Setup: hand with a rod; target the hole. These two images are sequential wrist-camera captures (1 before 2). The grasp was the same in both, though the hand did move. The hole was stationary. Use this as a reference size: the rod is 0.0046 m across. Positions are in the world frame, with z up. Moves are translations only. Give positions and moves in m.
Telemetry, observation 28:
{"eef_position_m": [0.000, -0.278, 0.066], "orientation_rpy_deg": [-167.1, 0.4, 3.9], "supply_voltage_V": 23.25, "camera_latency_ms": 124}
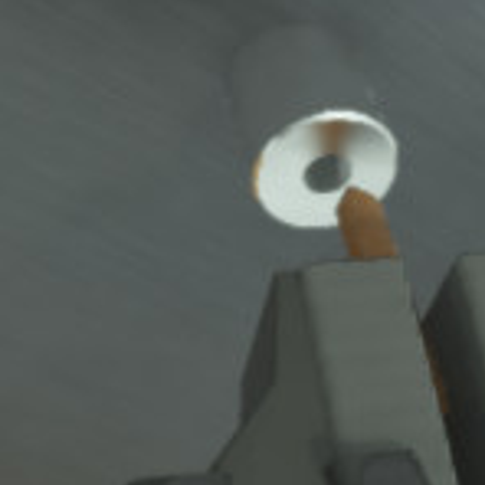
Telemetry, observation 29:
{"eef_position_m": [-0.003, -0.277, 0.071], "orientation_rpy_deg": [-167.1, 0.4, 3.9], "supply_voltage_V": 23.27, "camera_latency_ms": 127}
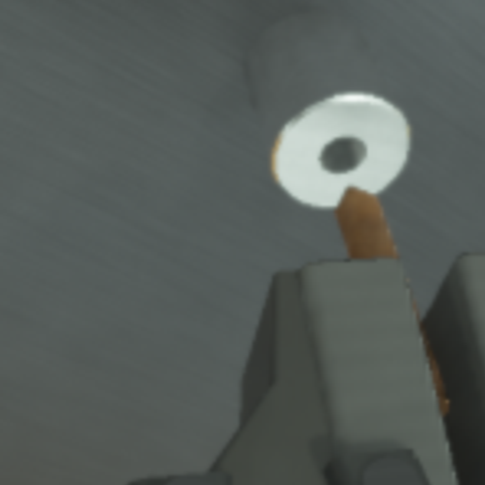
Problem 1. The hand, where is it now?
[-0.003, -0.277, 0.071]
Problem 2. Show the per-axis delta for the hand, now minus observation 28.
[-0.003, 0.001, 0.005]
